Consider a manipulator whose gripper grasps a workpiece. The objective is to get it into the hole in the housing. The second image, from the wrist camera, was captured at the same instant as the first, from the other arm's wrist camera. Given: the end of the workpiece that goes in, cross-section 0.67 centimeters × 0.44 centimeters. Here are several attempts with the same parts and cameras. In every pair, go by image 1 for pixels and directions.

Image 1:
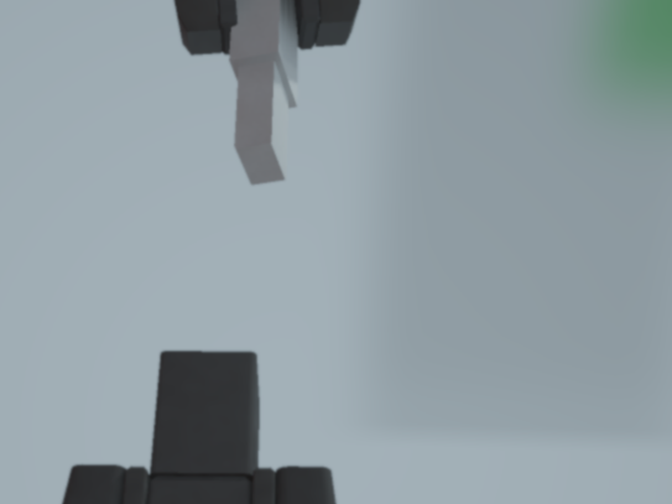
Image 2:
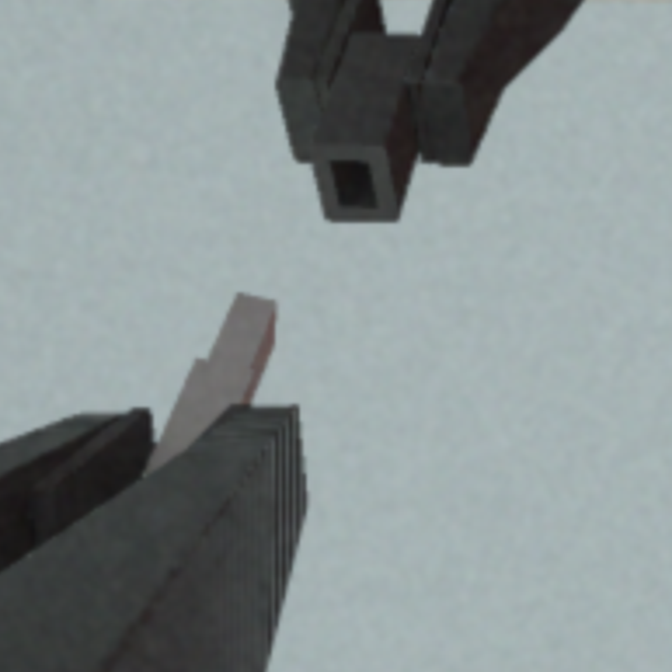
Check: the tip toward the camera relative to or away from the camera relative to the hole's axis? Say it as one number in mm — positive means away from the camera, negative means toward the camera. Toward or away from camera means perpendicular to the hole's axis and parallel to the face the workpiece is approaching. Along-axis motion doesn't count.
-3
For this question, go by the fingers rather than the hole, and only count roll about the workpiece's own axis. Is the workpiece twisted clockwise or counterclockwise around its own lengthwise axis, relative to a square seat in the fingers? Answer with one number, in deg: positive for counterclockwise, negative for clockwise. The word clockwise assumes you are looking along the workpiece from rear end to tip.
-14
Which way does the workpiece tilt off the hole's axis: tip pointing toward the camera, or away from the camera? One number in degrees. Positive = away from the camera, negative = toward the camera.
3
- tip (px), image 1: [260, 164]

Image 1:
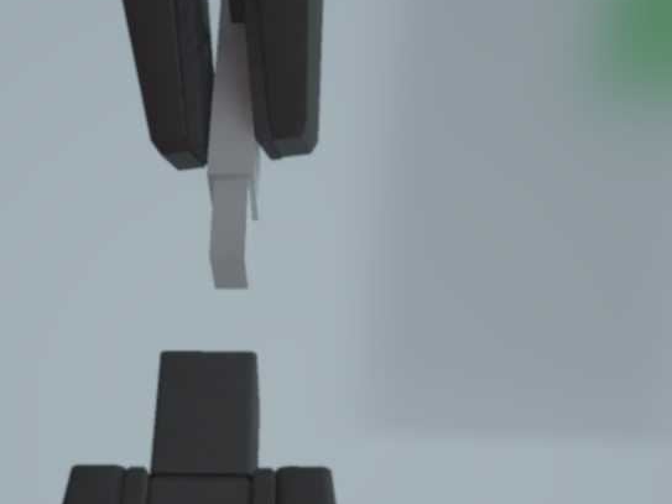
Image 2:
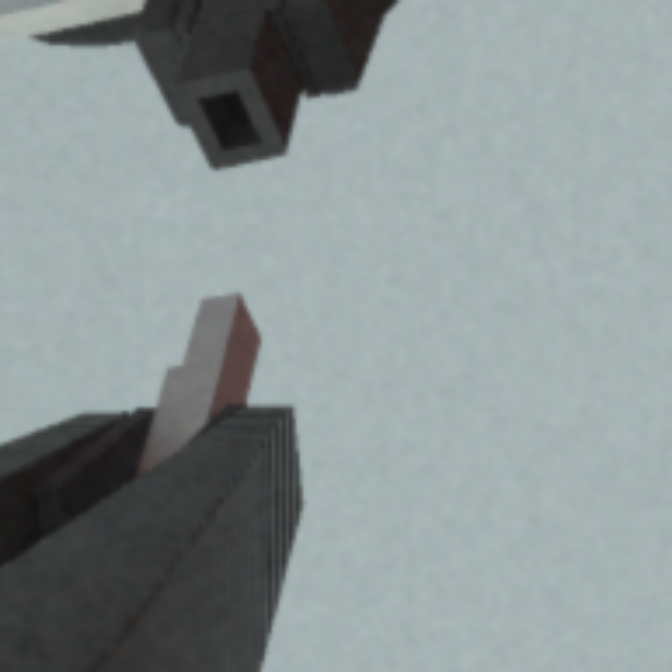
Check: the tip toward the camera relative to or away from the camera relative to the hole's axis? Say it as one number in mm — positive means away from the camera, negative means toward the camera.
11
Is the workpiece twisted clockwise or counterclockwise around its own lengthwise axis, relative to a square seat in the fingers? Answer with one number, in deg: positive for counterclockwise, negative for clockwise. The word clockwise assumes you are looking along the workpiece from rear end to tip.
9
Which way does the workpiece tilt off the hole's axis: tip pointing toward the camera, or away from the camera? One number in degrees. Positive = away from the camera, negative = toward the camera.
0
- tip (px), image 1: [229, 273]

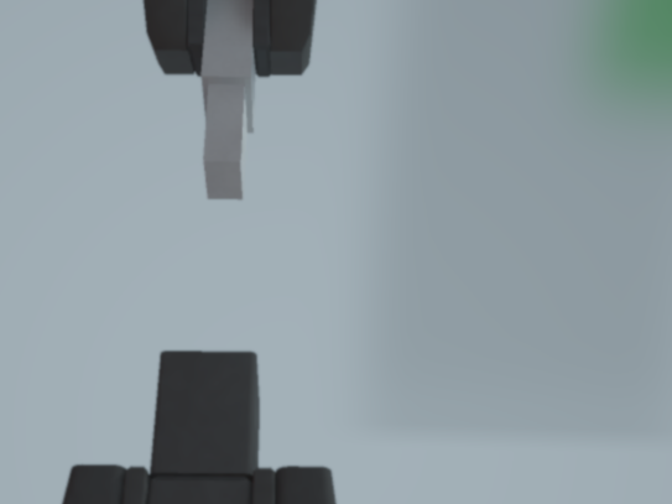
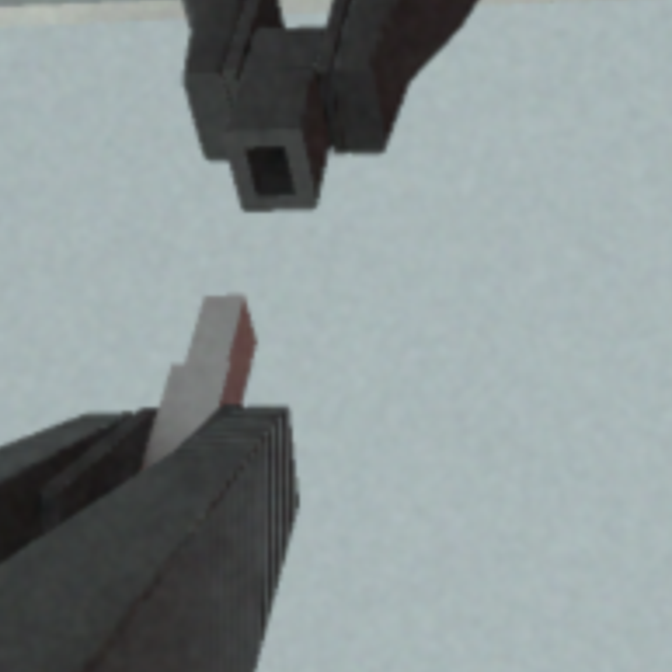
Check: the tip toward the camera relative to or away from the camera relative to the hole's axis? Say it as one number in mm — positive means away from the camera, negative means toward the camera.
0
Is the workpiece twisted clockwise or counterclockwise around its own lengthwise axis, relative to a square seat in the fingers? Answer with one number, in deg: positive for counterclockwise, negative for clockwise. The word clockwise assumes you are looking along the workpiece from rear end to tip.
0
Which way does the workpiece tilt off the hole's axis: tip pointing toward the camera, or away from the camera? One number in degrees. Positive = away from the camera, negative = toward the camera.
0
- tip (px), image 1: [223, 180]

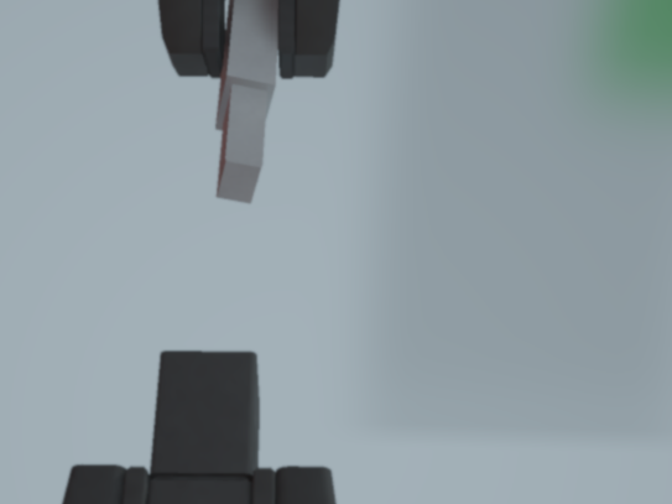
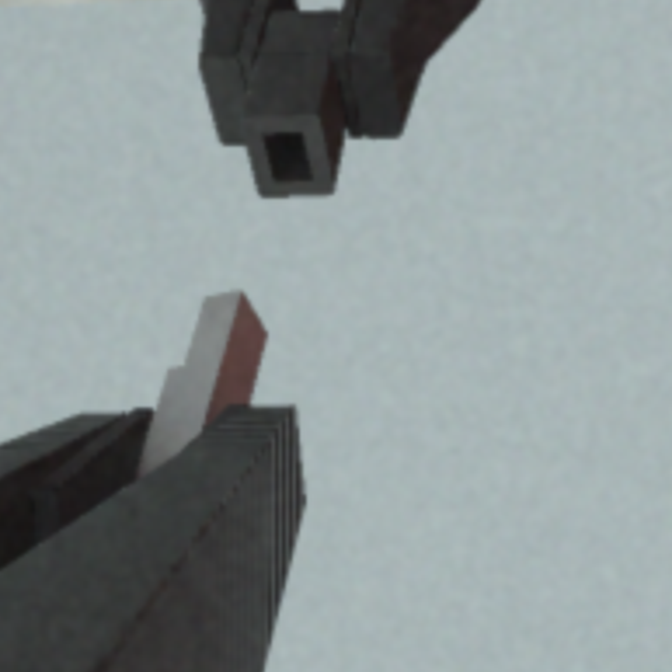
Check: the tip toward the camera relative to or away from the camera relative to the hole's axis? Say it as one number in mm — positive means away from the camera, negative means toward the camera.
0
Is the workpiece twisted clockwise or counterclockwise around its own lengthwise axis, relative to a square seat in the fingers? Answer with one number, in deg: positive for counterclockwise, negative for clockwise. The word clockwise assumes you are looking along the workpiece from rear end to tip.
13
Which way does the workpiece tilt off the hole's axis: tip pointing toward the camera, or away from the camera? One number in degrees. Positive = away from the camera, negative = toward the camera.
0
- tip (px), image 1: [238, 183]

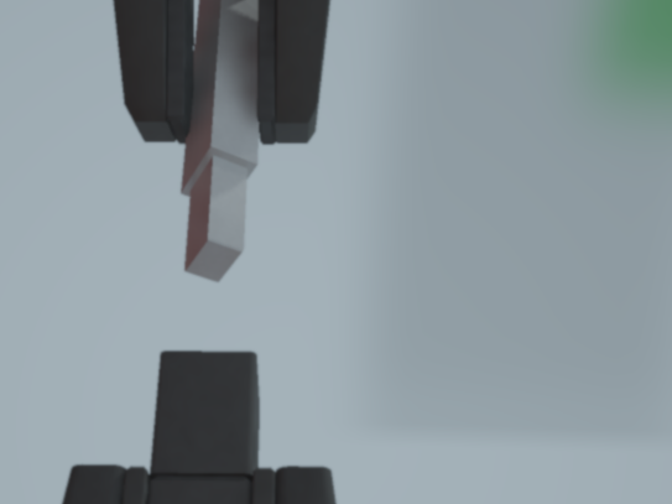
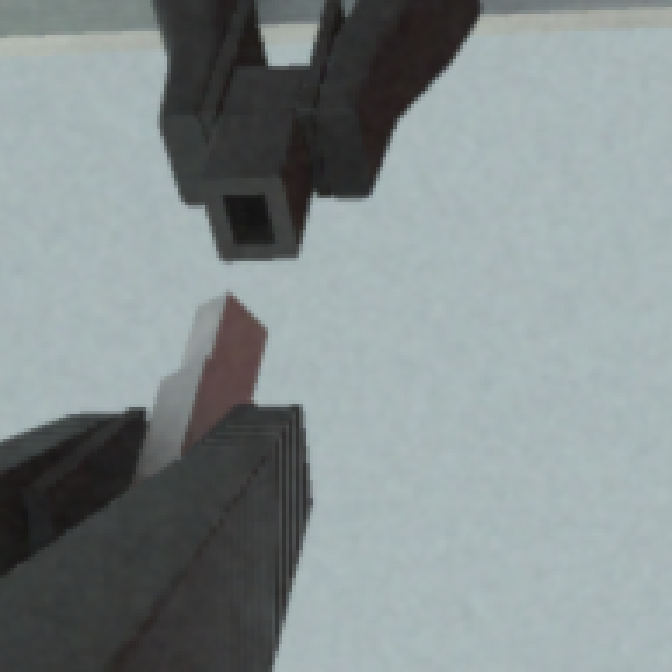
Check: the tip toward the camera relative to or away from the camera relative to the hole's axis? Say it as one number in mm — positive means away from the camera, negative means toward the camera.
1
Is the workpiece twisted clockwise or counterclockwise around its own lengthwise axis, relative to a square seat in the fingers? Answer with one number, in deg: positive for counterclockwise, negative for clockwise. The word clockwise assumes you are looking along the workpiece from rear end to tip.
28
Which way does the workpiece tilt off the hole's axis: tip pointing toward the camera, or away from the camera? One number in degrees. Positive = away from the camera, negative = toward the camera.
0
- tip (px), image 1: [213, 262]
